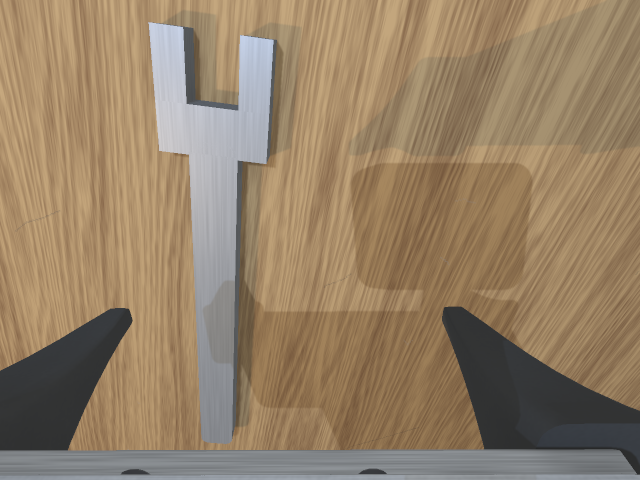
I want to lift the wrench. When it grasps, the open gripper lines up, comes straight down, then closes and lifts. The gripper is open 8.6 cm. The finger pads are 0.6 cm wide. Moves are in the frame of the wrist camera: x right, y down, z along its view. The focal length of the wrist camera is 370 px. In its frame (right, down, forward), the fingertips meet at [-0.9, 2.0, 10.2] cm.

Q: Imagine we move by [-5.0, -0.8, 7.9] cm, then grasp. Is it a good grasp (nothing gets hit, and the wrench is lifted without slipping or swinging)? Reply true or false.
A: true

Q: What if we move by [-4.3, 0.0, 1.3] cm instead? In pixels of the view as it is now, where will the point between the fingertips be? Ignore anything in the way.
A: [150, 306]

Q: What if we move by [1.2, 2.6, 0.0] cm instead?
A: [329, 407]
